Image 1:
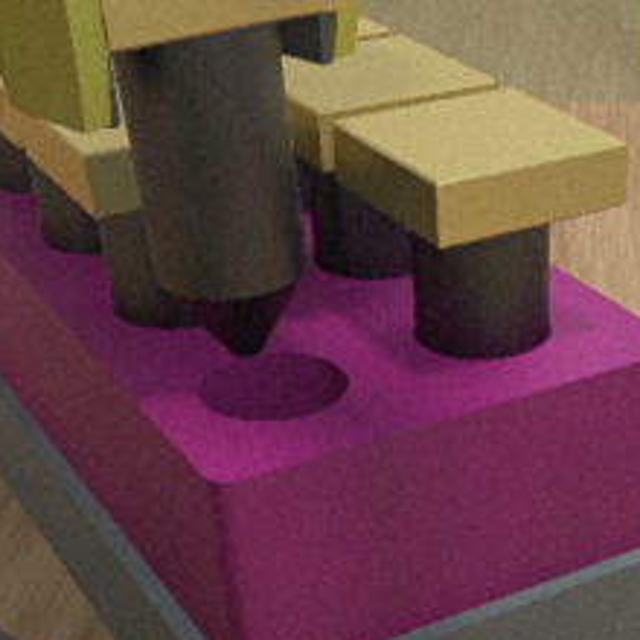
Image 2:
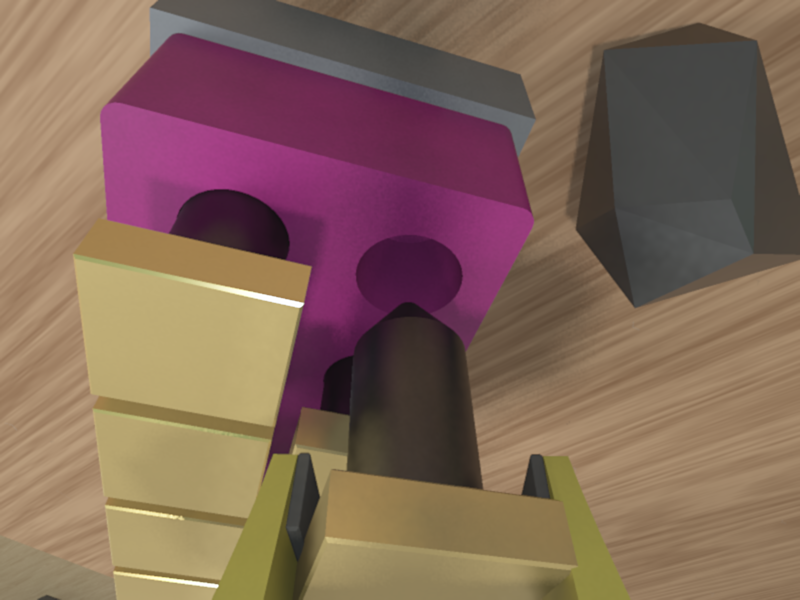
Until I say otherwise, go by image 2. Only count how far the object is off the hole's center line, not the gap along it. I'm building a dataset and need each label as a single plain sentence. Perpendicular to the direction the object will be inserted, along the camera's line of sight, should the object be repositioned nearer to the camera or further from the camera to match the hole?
It should be repositioned nearer to the camera.
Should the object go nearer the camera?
Yes
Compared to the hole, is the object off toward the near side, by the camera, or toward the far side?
Toward the far side, 6.4 mm.
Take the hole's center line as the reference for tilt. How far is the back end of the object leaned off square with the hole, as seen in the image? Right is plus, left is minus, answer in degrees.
2°
